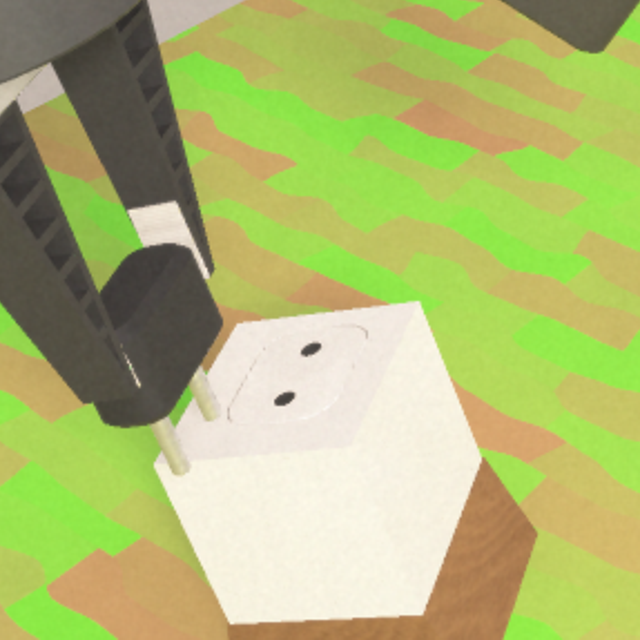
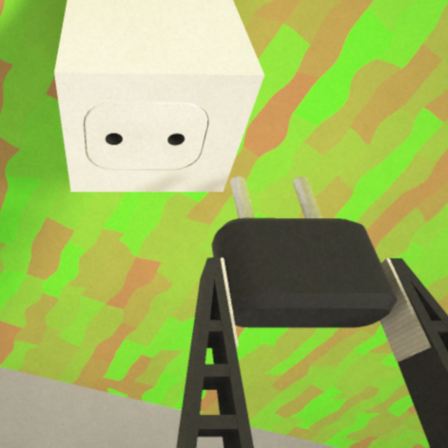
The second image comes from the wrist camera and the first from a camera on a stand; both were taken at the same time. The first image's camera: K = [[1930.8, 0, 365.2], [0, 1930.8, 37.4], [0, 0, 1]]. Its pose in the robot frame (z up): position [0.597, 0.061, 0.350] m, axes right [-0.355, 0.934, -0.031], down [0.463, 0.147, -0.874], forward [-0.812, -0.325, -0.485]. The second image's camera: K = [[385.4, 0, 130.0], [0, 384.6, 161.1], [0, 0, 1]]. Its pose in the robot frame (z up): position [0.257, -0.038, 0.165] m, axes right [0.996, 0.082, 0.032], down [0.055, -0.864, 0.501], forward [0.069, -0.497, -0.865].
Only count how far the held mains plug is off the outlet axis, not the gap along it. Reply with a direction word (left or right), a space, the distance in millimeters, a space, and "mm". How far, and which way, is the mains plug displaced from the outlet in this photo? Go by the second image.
right 33.7 mm

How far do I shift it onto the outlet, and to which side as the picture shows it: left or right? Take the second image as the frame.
33.7 mm to the left

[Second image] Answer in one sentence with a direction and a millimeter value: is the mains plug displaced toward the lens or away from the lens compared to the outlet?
It is displaced 17.8 mm away from the lens.

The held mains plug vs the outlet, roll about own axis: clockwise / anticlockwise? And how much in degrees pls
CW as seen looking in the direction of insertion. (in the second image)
1.3 degrees anticlockwise

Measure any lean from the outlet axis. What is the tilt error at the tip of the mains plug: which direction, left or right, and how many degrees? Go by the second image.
Right, 1.5°
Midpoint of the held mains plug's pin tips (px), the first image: (198, 443)
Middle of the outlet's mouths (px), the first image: (298, 373)
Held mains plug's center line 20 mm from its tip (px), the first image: (164, 369)
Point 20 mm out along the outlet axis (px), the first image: (268, 304)
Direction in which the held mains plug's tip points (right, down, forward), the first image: [0.34, 0.87, 0.35]
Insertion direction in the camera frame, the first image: [0.34, 0.87, 0.37]
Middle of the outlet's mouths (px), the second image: (145, 139)
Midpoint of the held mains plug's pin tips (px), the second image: (268, 179)
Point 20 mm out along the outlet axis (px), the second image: (148, 191)
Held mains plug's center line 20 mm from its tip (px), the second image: (285, 238)
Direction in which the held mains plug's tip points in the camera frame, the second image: [0.00, -0.76, 0.65]
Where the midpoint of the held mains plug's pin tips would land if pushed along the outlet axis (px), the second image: (260, 154)
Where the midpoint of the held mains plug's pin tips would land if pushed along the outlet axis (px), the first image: (216, 480)
